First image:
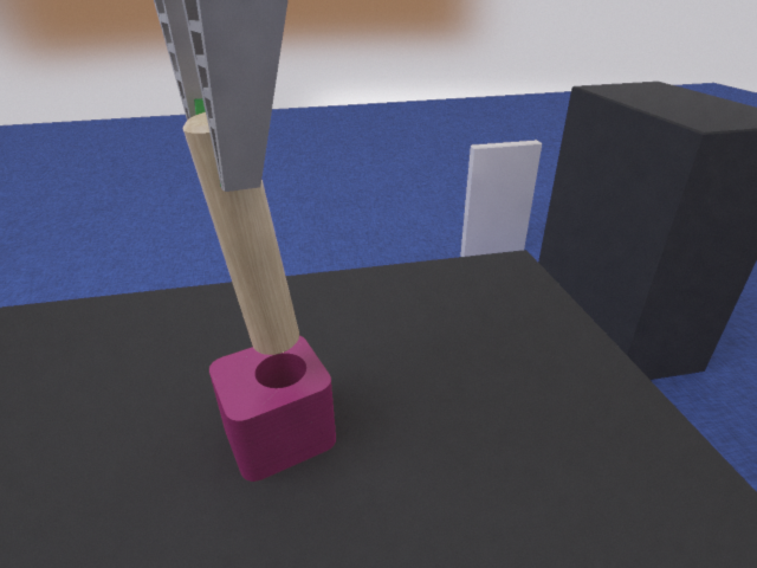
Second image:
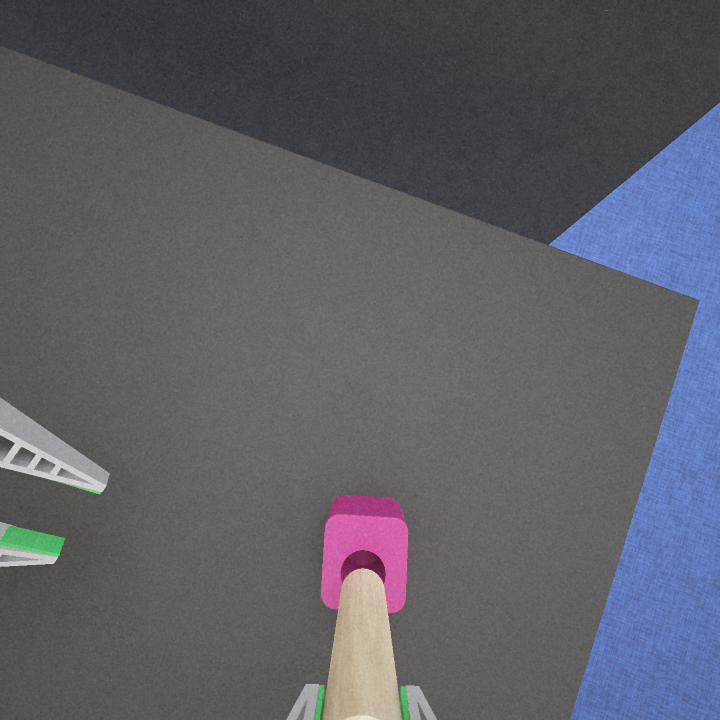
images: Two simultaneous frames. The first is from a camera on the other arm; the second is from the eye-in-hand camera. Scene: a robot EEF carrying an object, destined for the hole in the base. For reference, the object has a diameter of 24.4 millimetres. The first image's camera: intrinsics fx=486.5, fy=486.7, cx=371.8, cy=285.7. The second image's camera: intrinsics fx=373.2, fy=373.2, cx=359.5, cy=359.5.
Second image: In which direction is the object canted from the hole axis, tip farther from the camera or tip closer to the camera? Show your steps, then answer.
If it were straight, the object would be seen about 26° from end-on
It's seen about 21° from end-on
Its back end leans 26 - 21 = 5° closer to the camera, so its tip points farther from the camera
Answer: farther

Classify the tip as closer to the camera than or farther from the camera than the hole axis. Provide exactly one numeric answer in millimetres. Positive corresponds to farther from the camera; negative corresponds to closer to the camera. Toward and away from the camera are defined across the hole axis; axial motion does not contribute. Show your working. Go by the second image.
The second image: tip at (362, 591), hole at (363, 573)
The first image: tip at (276, 341), hole at (280, 370)
Let g be the gap along the axis, d the offset away from the second image's camera, and s the offset to the right in the second image
s ≈ -0.1 mm
In the second image it looks 8.4 mm out along the axis: 0.41 g + 0.91 d = 8.4
In the first image it looks 15.0 mm out along the axis: 0.75 g + 0.19 d + 0.63 s = 15.0
Solving: g = 20.0 mm, d = 0.2 mm
Answer: 0.2
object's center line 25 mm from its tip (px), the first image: (266, 303)
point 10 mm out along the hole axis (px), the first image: (278, 355)
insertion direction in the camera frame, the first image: [0.02, 0.84, 0.54]
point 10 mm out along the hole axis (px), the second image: (363, 581)
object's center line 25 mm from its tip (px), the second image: (362, 612)
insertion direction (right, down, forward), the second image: [0.01, 0.10, 0.99]
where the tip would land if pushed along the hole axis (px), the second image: (363, 574)
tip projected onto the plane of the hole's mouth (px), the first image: (281, 369)
